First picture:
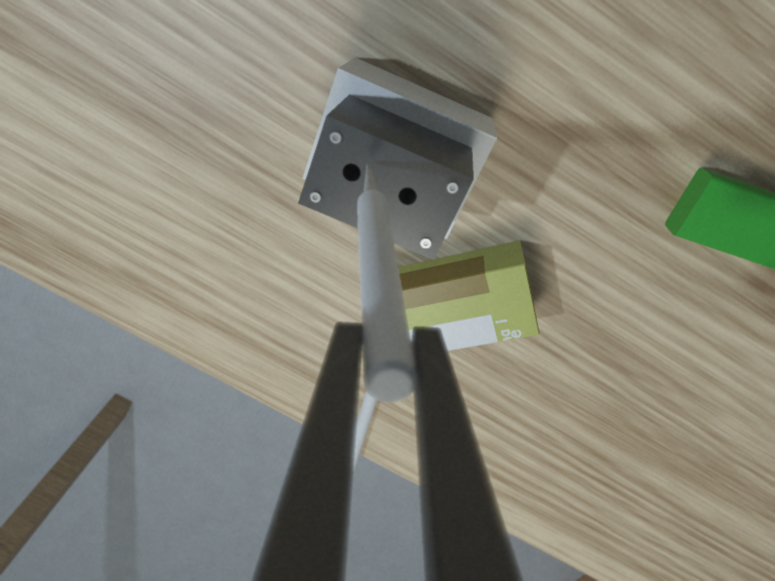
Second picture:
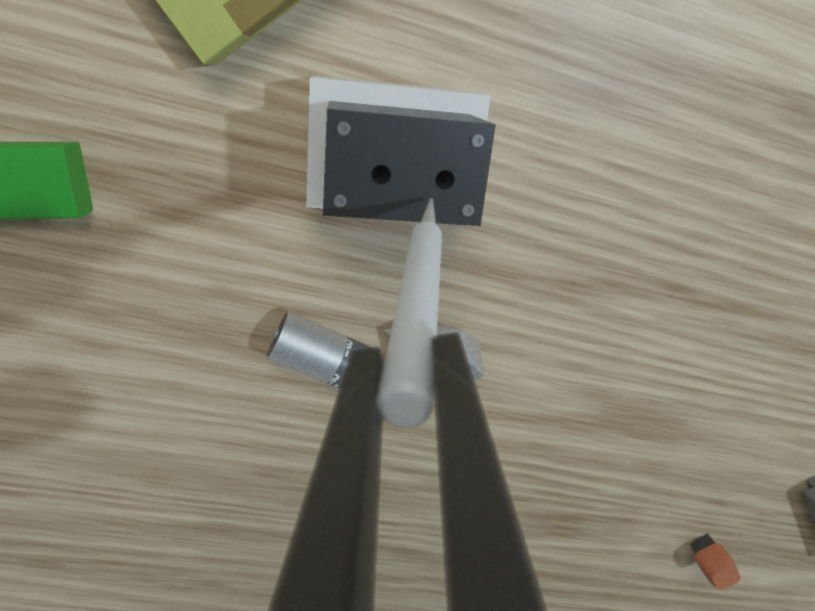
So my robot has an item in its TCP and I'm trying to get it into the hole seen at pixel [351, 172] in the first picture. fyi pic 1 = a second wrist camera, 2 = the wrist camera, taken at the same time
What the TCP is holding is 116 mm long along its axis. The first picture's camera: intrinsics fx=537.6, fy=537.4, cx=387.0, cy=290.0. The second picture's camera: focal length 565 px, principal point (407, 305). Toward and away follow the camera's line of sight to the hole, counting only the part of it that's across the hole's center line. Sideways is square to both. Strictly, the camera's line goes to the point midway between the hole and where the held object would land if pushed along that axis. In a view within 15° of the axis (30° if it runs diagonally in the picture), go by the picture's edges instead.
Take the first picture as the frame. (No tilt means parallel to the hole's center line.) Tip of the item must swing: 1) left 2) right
2
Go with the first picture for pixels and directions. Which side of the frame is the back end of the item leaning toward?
Right
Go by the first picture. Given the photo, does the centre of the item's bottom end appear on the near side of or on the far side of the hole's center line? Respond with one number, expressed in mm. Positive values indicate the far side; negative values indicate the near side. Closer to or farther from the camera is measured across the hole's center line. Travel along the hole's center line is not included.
-6.8
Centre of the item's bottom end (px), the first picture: (368, 165)
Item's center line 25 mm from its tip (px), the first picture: (370, 189)
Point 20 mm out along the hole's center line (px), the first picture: (340, 191)
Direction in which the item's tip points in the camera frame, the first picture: [-0.06, -0.49, 0.87]
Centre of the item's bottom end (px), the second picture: (431, 199)
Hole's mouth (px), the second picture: (444, 179)
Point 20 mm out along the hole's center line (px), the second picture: (456, 192)
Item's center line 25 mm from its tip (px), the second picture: (428, 222)
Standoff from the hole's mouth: 4.1 mm
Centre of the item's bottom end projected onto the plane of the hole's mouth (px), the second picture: (429, 197)
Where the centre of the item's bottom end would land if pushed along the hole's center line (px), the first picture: (369, 161)
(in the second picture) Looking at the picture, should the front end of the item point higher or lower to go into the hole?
lower
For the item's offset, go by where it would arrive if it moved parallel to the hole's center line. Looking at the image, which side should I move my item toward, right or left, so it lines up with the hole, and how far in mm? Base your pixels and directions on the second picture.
Right, 5.2 mm
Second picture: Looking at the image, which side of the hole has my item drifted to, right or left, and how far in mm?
Left, 5.2 mm
